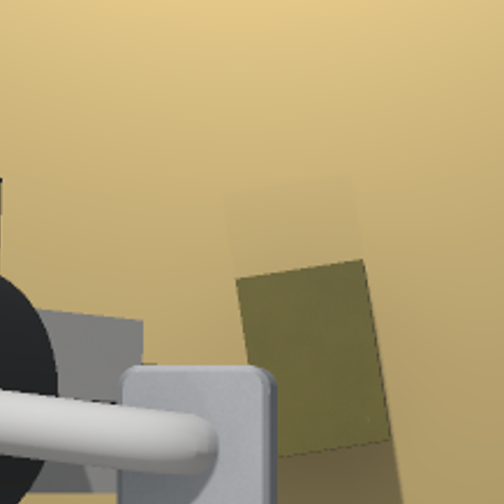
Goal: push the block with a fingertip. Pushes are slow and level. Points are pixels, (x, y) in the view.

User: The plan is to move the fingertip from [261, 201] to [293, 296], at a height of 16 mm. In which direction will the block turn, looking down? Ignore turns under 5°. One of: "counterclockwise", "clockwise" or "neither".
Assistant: neither
